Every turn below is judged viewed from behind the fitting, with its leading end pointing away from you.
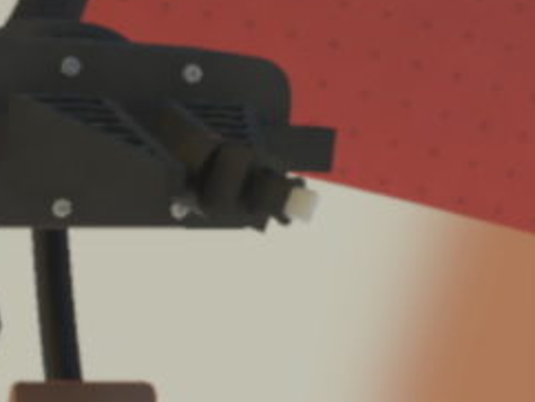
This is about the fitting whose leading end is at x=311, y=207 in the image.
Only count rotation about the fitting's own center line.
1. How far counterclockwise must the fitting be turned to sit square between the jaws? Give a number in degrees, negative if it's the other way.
-20
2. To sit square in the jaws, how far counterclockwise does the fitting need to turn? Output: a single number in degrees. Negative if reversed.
-20
